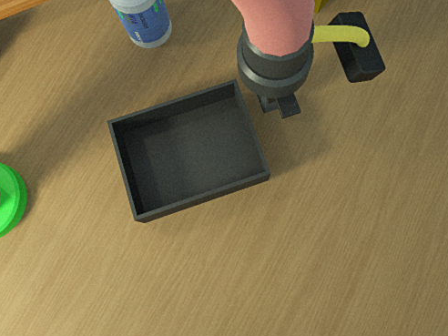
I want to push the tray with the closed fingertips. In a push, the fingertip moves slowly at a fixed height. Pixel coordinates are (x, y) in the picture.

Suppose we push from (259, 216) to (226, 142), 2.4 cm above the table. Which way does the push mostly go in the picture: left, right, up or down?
up

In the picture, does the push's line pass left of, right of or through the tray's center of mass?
Right of it

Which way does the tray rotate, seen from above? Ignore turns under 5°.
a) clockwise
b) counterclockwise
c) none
b
